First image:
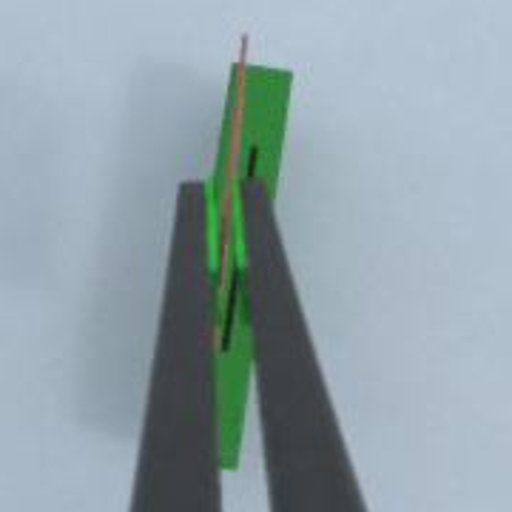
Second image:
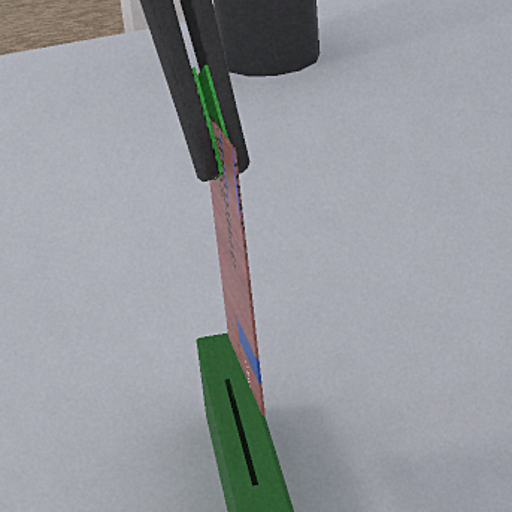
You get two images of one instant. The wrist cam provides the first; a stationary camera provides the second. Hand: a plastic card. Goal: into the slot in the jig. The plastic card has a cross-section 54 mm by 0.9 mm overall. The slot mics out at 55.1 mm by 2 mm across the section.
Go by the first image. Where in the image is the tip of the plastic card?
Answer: (227, 228)

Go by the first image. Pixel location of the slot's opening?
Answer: (239, 247)

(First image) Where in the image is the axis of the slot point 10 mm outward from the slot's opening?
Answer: (241, 240)

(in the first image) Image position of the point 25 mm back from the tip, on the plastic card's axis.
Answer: (227, 221)

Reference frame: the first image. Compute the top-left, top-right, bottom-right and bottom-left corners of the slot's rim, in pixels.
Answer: (250, 147), (258, 148), (228, 350), (220, 349)

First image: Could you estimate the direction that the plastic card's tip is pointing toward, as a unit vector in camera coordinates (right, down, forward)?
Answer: [-0.08, 0.22, 0.97]

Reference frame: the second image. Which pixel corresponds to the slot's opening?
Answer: (240, 428)

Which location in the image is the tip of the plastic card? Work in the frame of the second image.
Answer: (245, 373)

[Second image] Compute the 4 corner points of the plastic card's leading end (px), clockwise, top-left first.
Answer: (228, 338), (231, 337), (264, 413), (261, 413)

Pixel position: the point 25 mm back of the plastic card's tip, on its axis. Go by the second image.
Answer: (237, 305)

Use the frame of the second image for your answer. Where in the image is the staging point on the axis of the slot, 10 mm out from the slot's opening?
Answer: (237, 404)

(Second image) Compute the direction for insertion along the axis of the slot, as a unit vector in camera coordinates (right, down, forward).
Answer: [0.11, 0.90, 0.42]

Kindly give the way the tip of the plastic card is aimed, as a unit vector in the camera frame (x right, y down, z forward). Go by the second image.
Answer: [0.12, 0.95, 0.30]

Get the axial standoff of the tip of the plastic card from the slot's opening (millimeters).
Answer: 23

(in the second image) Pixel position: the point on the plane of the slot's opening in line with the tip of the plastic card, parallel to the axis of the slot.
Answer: (251, 426)

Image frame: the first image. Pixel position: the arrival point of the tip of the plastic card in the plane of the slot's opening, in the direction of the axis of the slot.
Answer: (225, 244)

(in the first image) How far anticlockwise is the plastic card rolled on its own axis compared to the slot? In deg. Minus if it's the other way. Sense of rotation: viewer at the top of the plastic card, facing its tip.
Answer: 2.5

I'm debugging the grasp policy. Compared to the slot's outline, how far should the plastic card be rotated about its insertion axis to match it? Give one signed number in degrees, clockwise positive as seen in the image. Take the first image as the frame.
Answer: 2.5°

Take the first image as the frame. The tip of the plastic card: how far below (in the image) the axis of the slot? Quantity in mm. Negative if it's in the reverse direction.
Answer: -1

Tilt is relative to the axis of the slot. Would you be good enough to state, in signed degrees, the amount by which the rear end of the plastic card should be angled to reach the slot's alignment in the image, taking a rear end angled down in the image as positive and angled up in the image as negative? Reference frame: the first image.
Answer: -7.4°

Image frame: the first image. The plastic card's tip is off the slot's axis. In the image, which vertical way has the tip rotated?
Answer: Up

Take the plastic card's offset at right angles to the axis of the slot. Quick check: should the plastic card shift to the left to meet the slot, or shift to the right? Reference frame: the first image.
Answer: It should shift to the right.

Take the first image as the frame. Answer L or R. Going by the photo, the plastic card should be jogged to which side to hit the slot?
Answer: R

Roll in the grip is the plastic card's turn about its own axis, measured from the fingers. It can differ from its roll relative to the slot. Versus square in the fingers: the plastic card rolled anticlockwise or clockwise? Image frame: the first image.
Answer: clockwise

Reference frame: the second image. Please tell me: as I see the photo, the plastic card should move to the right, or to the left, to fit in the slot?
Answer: To the left
